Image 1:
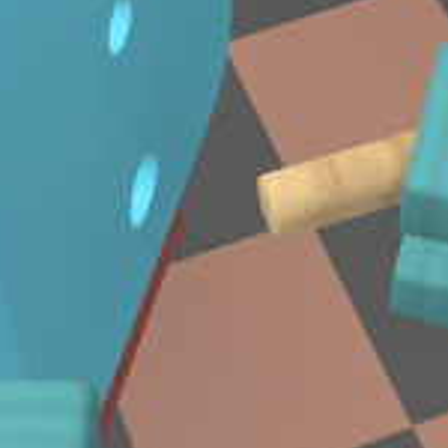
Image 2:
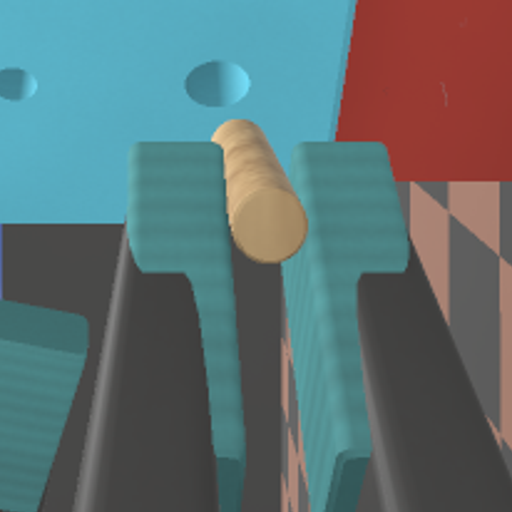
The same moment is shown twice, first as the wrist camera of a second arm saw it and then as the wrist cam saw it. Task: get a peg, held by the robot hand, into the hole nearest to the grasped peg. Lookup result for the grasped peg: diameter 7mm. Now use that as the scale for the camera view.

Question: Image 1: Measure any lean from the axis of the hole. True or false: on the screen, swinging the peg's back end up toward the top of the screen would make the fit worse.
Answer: True
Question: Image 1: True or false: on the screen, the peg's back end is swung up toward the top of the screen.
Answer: True
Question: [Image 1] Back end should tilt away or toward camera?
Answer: toward
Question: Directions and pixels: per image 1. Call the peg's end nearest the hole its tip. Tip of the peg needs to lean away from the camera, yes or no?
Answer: Yes
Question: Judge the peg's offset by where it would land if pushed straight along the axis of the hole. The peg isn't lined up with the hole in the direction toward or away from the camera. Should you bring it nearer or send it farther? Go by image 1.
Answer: Nearer
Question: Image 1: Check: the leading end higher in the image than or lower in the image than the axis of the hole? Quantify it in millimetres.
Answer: 1 mm higher
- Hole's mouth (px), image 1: [144, 187]
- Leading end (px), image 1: [267, 208]
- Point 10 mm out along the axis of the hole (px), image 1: [235, 208]
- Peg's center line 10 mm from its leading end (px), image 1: [356, 181]
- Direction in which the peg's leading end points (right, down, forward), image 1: [-0.95, 0.27, -0.16]
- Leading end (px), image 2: [238, 146]
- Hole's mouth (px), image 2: [217, 84]
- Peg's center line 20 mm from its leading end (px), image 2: [256, 191]
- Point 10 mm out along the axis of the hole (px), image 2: [221, 141]
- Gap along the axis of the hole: 13 mm
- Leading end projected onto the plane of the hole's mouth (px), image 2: [232, 73]
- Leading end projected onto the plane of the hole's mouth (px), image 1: [151, 181]
